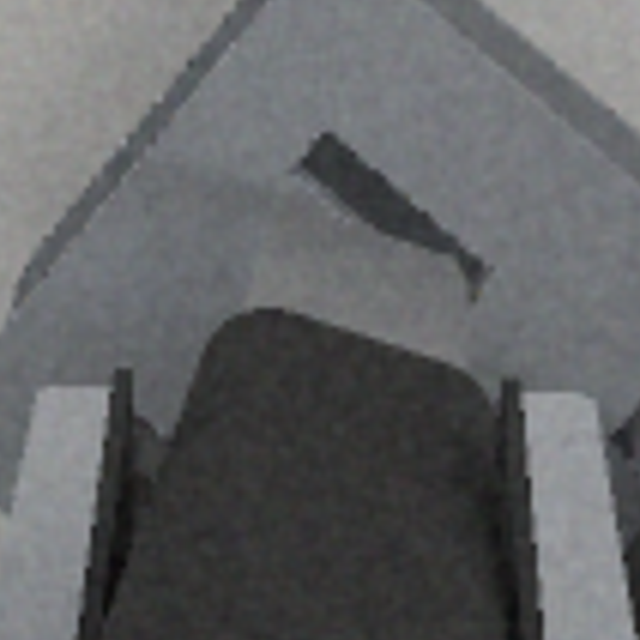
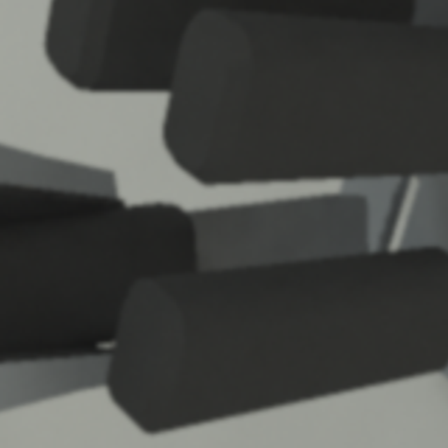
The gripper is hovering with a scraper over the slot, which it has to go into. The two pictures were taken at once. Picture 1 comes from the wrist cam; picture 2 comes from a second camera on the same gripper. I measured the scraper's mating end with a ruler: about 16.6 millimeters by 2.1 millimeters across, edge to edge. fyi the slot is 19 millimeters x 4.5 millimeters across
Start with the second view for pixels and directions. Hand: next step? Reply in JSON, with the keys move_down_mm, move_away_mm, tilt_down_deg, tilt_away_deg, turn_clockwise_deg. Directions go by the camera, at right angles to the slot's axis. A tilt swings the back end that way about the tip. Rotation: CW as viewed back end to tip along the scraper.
{"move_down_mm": -2.0, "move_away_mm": -0.8, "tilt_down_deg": -2, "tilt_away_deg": -1, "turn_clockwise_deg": 23}
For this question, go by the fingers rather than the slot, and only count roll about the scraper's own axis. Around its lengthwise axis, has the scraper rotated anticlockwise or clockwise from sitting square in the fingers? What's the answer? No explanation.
clockwise
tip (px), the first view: [370, 236]
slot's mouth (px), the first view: [392, 222]
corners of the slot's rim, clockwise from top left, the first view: [324, 130], [493, 273], [460, 315], [292, 171]
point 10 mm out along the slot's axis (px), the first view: [392, 262]
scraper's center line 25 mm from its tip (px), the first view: [353, 341]
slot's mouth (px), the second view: [395, 221]
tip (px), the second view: [366, 234]
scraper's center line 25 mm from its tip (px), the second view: [258, 251]
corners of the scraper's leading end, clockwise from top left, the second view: [363, 195], [367, 195], [369, 274], [366, 273]
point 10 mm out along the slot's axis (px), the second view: [356, 224]
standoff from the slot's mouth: 6.9 mm
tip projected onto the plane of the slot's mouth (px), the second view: [393, 232]
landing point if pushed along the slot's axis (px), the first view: [371, 210]
